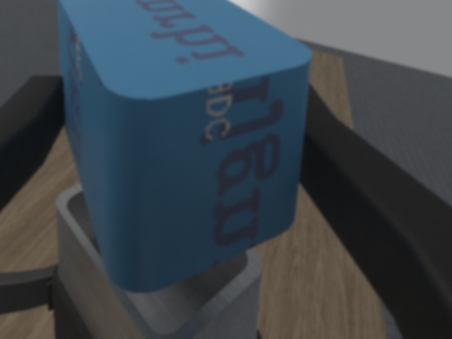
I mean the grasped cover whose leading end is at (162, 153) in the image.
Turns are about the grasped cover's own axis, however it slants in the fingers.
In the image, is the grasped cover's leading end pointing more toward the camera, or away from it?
away
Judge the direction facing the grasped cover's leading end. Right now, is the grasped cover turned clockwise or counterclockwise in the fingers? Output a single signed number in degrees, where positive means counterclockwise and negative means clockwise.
-25
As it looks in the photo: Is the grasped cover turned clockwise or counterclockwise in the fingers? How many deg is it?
counterclockwise, 25 degrees
